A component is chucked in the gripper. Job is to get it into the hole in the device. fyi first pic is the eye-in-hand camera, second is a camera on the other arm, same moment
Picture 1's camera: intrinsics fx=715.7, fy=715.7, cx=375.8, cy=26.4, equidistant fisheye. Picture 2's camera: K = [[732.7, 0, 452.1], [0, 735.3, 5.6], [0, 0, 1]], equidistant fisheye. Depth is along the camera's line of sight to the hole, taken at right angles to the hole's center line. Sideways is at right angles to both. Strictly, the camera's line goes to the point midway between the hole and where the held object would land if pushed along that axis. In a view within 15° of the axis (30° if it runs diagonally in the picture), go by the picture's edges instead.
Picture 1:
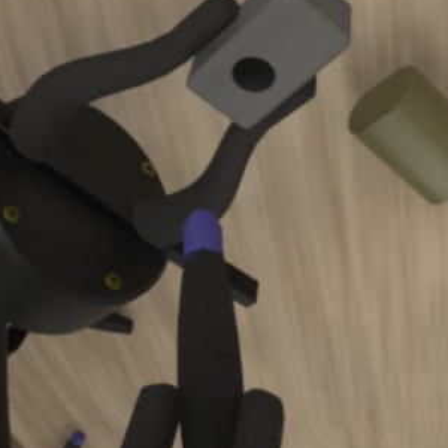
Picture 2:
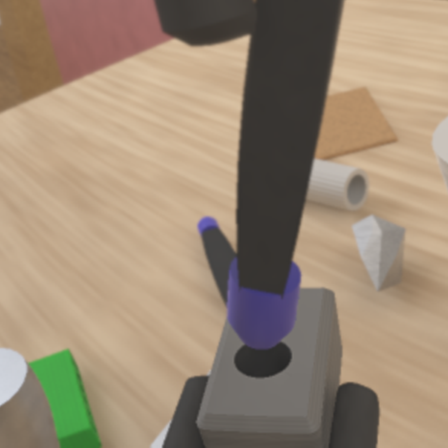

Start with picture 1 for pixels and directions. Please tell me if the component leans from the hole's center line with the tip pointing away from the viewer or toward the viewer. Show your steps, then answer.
If it were straight, the component would be seen about 49° from end-on
It's seen about 58° from end-on
Its tail end leans 58 - 49 = 9° away from the viewer, so its tip points toward the viewer
Answer: toward

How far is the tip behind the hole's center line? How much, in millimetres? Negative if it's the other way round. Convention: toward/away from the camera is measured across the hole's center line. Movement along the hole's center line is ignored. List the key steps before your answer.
Picture 1: tip at (202, 216), hole at (253, 75)
Picture 2: tip at (259, 334), hole at (262, 357)
Let g be the gap along the axis, d the offset away from picture 1's camera, and s the offset to the right in picture 1
s ≈ -4.6 mm
In picture 1 it looks 31.5 mm out along the axis: 0.6 g + 0.8 d + 0.02 s = 31.5
In picture 2 it looks 2.9 mm out along the axis: 0.74 g - 0.66 d + 0.15 s = 2.9
Solving: g = 24.0 mm, d = 21.5 mm
Answer: +21.5

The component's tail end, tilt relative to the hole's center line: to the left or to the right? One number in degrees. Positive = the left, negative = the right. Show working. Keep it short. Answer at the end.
Tip at (202, 216)
30 mm back along its center line: (207, 348)
If it were straight, that would be at (179, 334)
The difference has a component of 30.8 px to the right
At about 5.39 px/mm, that's 30.8 / 5.39 = 5.7 mm
Its tail end leans asin(5.7 / 30) = 11° that way, so its tip points to the left
Answer: -11

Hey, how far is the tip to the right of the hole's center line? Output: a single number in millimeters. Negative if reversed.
-4.6

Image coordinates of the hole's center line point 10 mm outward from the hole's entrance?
(247, 103)

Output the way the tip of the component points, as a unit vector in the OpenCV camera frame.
[-0.16, -0.68, 0.71]

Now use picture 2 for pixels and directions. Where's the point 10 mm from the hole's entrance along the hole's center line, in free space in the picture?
(252, 312)

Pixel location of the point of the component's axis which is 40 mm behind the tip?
(298, 30)

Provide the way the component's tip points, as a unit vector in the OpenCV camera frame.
[-0.22, 0.93, 0.30]

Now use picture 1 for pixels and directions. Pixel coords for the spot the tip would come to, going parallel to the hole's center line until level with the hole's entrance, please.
(218, 141)

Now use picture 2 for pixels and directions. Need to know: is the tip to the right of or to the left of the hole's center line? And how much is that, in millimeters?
right, 0.2 mm

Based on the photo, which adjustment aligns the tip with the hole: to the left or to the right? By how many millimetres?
left, 0.2 mm
